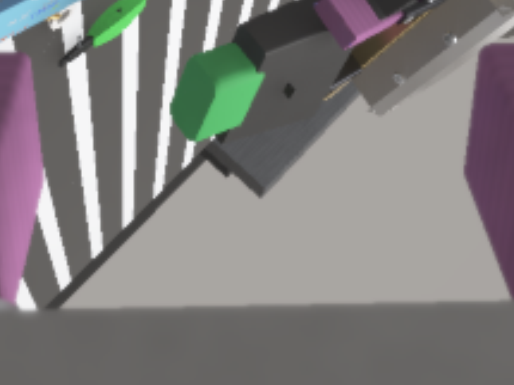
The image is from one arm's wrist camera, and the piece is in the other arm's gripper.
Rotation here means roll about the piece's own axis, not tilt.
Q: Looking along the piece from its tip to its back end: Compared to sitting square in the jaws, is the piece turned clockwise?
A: no
